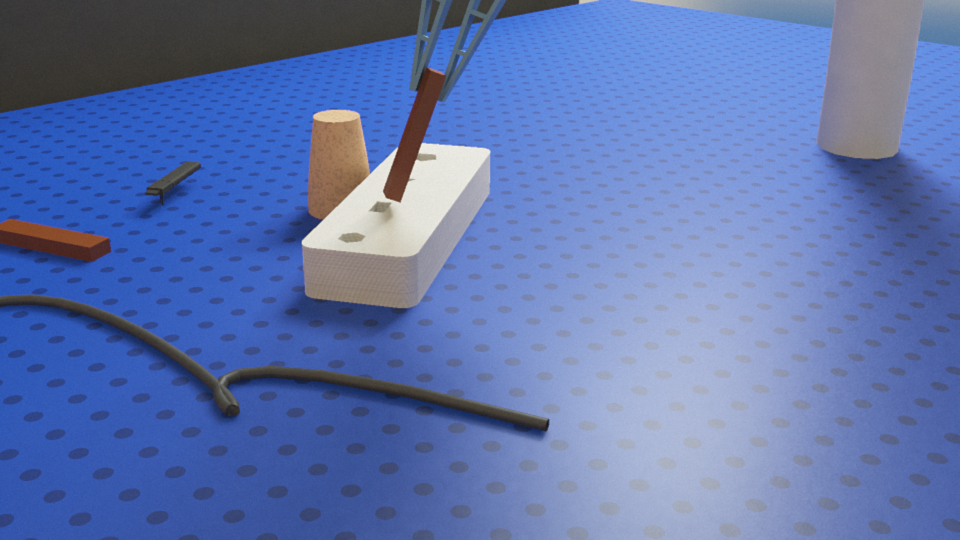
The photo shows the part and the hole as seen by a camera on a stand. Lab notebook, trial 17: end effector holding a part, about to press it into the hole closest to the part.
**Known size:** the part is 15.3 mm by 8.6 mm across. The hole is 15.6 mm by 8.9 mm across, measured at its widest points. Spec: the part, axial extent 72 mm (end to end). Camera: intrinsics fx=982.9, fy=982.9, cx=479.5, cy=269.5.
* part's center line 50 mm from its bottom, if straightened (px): (389, 107)
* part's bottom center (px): (391, 197)
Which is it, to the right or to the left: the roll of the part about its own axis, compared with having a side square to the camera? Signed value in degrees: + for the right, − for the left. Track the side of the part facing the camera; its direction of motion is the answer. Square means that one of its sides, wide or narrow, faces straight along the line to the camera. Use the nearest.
12
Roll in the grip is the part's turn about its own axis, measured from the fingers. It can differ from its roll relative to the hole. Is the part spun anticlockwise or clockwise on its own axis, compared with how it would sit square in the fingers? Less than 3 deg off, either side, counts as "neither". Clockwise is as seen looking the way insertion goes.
anticlockwise
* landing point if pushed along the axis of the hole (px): (391, 208)
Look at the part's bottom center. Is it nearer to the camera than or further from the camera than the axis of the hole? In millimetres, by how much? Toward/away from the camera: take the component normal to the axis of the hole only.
nearer, 3 mm
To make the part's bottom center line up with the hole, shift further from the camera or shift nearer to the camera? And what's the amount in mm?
further, 3 mm
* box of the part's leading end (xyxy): [382, 191, 400, 203]
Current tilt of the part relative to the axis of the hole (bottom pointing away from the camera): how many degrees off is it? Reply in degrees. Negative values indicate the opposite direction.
-8
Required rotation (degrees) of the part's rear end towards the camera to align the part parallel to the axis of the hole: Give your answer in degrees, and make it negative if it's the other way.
8
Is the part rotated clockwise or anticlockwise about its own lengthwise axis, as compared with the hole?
anticlockwise
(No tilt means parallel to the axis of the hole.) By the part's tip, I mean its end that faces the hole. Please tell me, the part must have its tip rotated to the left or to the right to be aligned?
To the right.
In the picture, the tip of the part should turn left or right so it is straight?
right
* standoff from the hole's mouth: 7 mm
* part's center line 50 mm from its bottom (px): (422, 111)
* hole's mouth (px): (379, 206)
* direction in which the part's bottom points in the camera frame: [-0.35, 0.91, 0.24]
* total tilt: 22 deg
